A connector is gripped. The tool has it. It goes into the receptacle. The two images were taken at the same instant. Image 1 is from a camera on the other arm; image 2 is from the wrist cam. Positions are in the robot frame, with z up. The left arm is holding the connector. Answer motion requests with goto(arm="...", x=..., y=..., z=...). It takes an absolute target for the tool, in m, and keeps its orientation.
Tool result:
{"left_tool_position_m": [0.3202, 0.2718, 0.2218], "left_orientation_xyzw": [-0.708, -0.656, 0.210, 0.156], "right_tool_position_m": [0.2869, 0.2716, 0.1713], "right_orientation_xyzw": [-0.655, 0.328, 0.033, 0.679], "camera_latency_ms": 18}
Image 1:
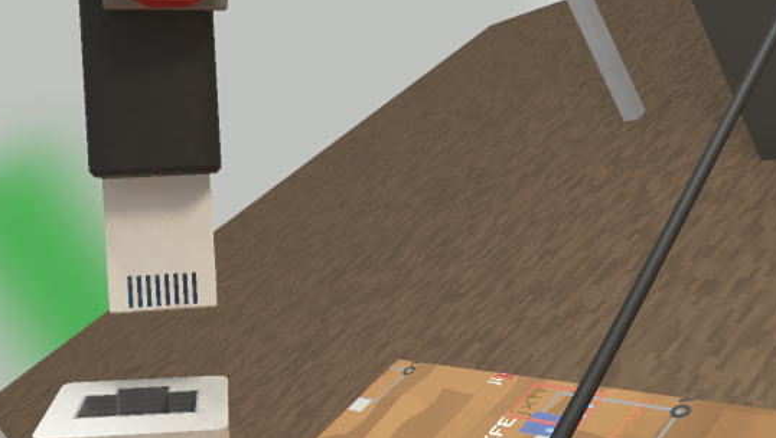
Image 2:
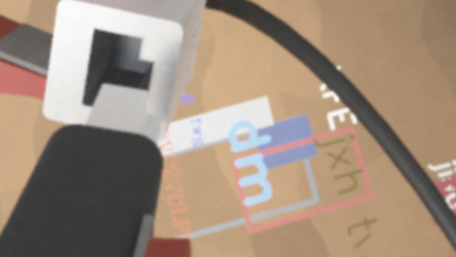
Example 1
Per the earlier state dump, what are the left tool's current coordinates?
[0.3202, 0.2718, 0.2218]
